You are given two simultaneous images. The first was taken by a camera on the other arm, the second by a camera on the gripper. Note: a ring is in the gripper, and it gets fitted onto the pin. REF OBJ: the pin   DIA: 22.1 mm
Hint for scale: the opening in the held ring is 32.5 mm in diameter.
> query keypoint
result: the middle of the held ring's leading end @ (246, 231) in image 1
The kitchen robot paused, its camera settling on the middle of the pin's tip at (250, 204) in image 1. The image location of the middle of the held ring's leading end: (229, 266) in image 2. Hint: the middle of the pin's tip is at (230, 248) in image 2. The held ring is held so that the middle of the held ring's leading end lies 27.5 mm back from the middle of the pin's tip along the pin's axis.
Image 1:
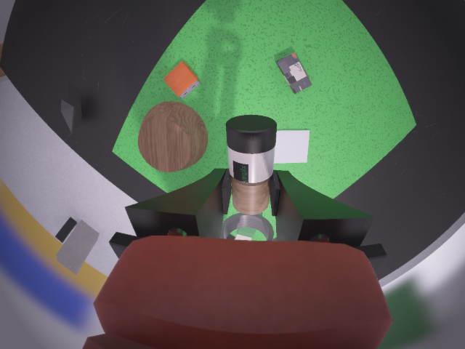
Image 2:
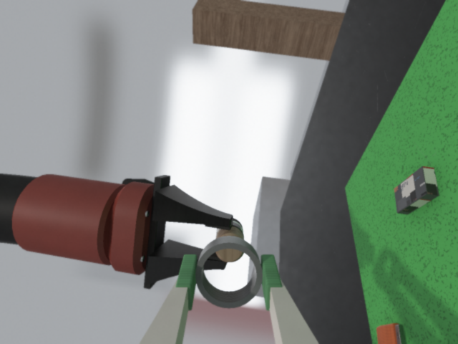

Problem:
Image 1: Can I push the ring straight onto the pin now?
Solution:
Yes. It's lined up and straight, so slide it straight on.
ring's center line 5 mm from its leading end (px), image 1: (246, 235)
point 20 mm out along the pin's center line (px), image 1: (250, 224)
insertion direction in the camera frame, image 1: [-0.05, -0.82, -0.57]
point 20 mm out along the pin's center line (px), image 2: (230, 258)
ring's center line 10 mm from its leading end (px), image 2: (228, 272)
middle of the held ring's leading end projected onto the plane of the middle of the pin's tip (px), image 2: (229, 252)
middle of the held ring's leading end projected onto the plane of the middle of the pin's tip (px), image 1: (246, 204)
